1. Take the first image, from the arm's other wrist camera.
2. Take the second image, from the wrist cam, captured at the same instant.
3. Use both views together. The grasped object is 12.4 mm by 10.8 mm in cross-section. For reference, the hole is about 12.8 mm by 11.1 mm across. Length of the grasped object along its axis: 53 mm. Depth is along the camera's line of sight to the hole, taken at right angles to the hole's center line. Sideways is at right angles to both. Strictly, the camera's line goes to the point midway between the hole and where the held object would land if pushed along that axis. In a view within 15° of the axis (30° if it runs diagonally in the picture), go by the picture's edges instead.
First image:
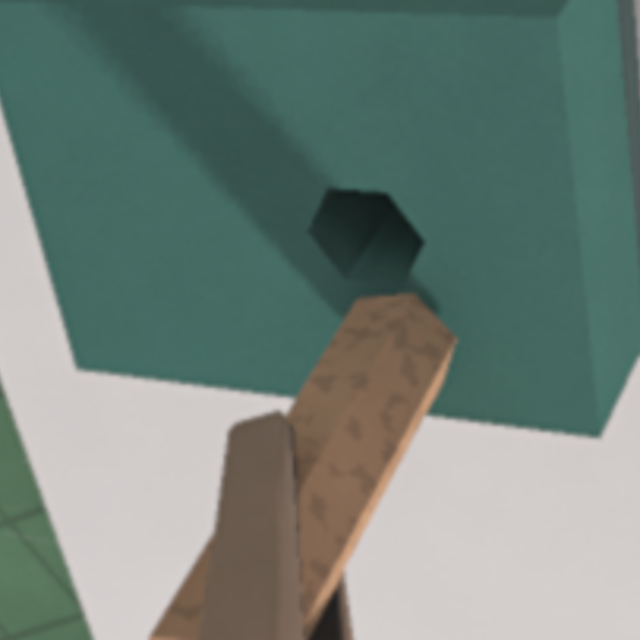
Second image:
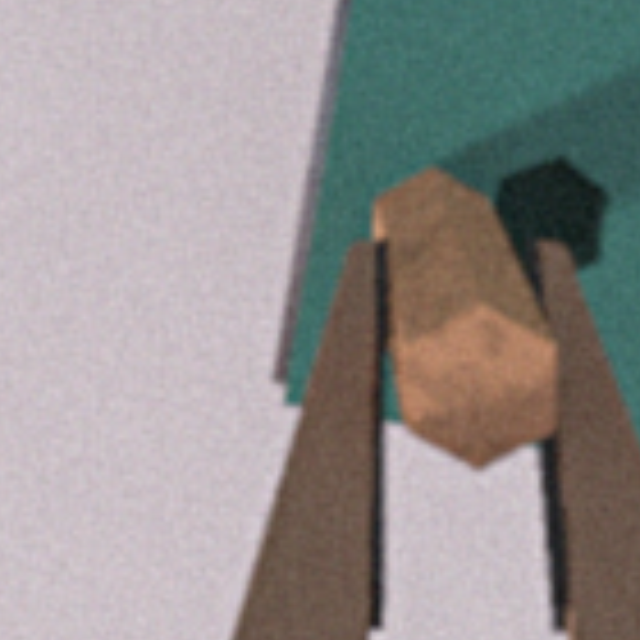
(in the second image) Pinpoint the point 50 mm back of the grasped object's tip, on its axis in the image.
(476, 378)

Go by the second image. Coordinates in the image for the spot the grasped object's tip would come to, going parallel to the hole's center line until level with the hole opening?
(430, 228)

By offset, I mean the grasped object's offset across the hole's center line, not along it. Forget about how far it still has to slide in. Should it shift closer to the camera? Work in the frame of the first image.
Yes

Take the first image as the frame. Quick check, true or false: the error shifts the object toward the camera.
False

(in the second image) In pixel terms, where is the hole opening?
(550, 220)

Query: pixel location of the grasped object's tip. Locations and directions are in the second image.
(430, 231)

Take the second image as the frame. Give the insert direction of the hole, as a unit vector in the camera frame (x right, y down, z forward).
[0.02, -0.09, 1.00]

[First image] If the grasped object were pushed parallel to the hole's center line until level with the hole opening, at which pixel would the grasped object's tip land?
(406, 330)

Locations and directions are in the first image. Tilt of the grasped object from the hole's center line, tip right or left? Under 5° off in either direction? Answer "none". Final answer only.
none

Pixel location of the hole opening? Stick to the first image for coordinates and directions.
(365, 236)

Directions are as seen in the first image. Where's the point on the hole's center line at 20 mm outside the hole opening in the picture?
(285, 354)

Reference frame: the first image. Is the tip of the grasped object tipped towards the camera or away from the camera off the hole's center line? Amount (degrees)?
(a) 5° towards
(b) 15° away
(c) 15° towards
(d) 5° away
d

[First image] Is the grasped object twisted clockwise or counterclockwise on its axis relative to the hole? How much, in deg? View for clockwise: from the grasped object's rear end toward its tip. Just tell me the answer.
Counterclockwise, 9°

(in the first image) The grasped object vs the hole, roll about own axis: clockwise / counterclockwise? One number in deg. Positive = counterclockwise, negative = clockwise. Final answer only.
9

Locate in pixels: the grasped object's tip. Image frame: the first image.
(399, 341)

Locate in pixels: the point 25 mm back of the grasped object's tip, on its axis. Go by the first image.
(317, 486)

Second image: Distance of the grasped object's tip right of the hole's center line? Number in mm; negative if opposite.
-12

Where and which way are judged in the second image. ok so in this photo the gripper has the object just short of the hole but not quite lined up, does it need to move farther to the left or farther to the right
farther to the right
